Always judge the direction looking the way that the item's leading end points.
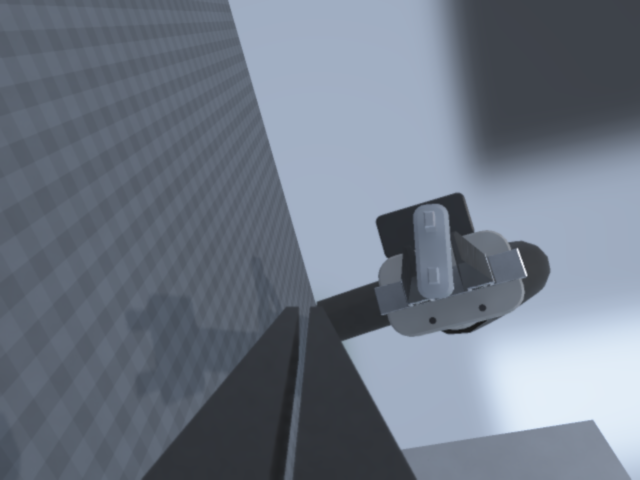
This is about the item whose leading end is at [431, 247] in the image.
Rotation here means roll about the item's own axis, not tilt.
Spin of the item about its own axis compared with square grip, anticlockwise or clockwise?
anticlockwise
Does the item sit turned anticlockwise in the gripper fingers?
yes
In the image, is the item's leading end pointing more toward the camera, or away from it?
toward
